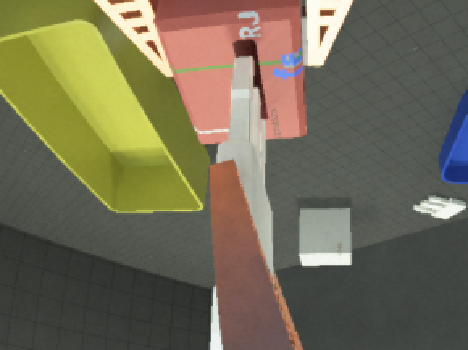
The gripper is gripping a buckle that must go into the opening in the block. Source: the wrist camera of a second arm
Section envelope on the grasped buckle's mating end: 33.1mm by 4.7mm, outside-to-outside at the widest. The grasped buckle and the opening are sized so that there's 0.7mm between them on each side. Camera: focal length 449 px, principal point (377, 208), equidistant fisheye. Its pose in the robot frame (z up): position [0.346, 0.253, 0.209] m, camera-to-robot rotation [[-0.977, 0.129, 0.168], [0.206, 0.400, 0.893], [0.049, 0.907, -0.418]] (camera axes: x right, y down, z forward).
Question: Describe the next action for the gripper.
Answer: It's lined up and straight, so push it straight in.
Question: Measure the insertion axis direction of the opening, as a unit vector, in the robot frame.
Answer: [0.07, -0.02, -1.00]
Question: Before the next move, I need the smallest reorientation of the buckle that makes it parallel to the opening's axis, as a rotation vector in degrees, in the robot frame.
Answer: [0, 0, 0]
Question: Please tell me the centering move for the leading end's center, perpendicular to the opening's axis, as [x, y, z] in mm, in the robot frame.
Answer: [0.0, 0.0, 0.0]
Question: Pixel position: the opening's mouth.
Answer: (252, 84)
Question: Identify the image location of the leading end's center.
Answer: (251, 94)
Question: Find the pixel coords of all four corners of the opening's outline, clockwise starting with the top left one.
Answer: (231, 41), (255, 39), (268, 119), (249, 121)
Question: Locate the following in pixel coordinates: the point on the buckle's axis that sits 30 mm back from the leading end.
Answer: (247, 192)
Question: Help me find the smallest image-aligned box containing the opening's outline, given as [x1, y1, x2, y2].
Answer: [231, 39, 268, 121]
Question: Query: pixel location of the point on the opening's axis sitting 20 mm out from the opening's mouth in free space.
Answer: (249, 143)
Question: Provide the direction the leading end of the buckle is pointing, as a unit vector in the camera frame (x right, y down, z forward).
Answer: [-0.12, -0.90, 0.41]
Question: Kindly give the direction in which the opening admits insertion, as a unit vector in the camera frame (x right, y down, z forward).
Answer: [-0.12, -0.90, 0.41]
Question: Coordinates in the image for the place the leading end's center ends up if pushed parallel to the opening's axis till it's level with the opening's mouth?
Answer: (252, 84)
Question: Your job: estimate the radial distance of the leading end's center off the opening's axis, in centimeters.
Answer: 0.0 cm
